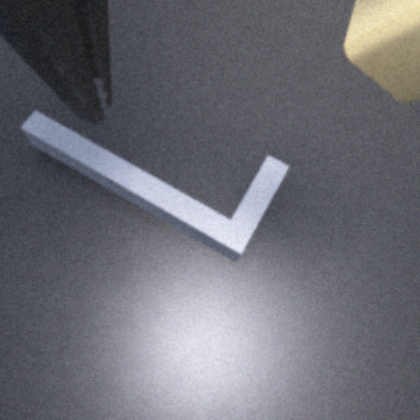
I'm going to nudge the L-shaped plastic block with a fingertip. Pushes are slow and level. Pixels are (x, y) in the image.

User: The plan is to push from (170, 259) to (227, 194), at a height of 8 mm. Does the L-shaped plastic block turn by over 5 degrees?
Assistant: Yes.
